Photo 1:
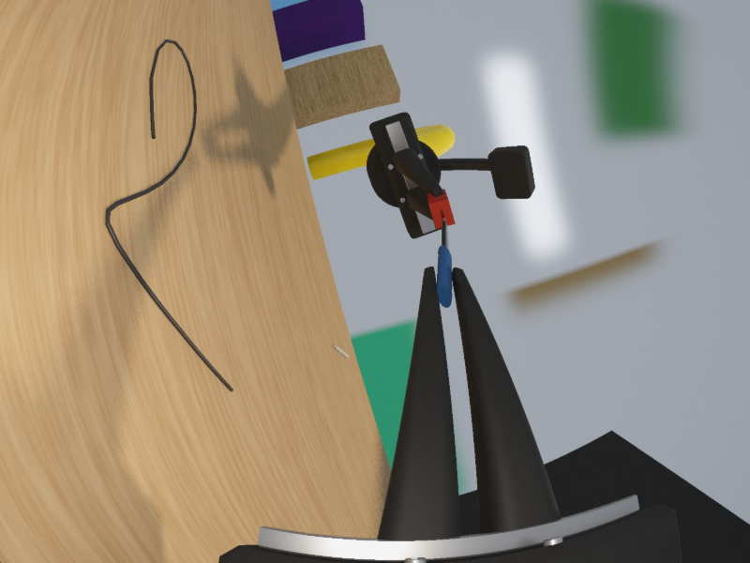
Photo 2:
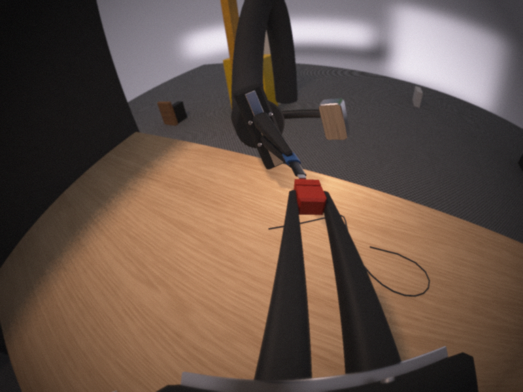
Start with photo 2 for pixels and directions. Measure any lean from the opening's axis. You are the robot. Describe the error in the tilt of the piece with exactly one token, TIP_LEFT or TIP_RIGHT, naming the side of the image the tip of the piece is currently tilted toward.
TIP_RIGHT
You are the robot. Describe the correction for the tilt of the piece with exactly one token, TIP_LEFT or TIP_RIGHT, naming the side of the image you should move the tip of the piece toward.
TIP_LEFT
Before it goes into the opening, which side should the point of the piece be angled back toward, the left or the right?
It should be angled back toward the left.
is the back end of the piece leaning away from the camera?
yes
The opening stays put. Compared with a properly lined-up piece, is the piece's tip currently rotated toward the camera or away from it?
The tip is rotated 5° toward the camera.
